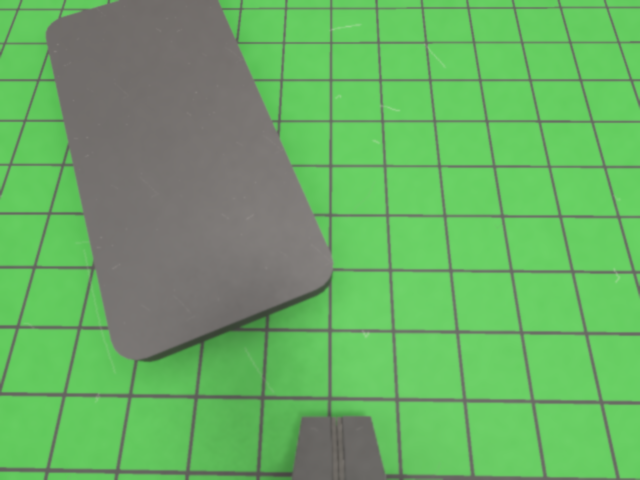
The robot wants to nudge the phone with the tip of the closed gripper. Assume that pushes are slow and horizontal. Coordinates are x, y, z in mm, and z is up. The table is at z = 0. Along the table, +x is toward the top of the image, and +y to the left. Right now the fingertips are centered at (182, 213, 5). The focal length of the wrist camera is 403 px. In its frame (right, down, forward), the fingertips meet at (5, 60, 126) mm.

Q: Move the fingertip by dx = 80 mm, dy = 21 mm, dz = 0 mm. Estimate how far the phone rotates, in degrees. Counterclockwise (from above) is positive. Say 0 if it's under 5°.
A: 9

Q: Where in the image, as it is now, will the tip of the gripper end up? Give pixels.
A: (278, 202)
